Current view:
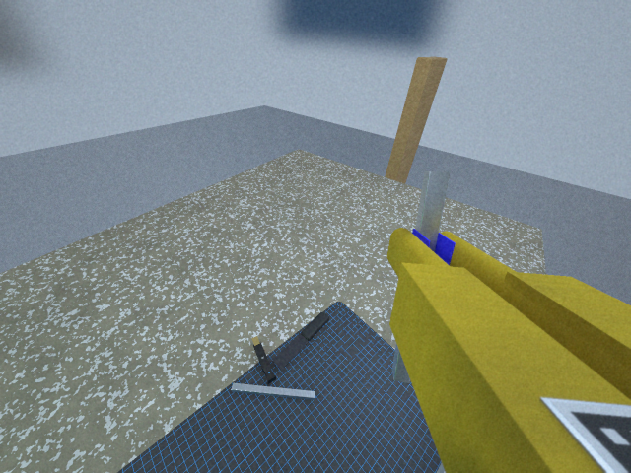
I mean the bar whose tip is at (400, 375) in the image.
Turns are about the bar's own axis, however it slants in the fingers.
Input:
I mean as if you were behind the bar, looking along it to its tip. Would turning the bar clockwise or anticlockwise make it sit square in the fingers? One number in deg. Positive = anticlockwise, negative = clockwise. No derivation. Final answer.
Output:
8

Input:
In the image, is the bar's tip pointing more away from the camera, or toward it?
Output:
Away
